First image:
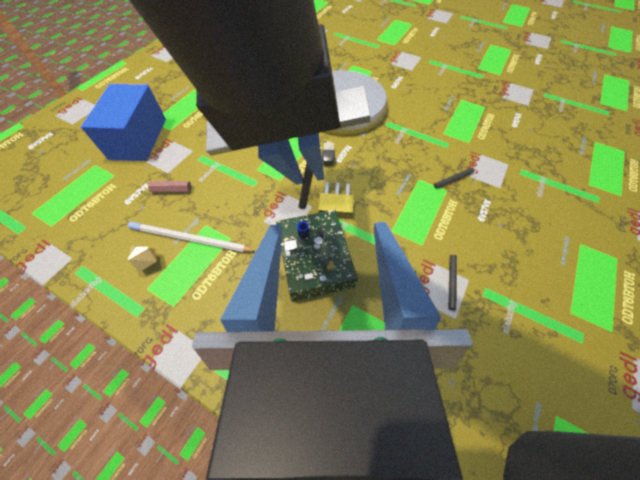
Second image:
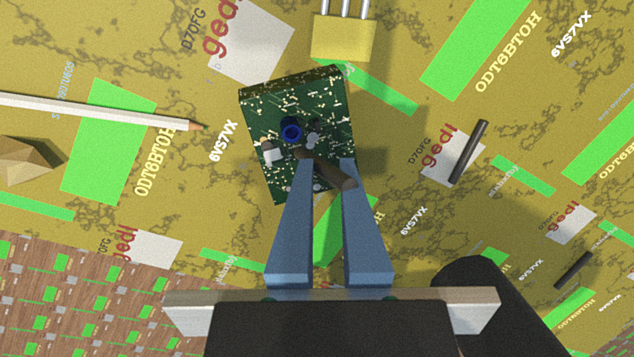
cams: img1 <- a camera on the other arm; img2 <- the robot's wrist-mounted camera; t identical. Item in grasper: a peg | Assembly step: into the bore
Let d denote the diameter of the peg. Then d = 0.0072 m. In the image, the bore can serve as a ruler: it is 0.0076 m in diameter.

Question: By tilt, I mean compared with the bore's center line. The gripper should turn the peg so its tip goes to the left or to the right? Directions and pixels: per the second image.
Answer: So the tip goes to the right.
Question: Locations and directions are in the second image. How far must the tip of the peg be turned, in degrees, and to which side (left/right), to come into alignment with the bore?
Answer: 14 degrees, right
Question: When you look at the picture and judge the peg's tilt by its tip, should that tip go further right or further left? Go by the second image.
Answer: The tip should go further right.
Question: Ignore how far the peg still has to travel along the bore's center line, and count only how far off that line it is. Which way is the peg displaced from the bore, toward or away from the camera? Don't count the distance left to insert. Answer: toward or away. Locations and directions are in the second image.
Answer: toward
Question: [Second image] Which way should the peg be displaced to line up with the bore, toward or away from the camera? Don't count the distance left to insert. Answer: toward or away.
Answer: away
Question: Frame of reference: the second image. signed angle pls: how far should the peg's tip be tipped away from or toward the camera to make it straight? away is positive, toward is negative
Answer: -10°
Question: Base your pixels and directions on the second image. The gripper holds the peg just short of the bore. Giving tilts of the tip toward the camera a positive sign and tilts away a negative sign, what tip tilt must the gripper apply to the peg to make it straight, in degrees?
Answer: +10°
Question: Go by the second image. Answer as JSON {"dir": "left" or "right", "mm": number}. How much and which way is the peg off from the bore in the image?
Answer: {"dir": "right", "mm": 1.2}
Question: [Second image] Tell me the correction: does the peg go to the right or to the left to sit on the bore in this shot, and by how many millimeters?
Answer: To the left, 1.2 millimeters
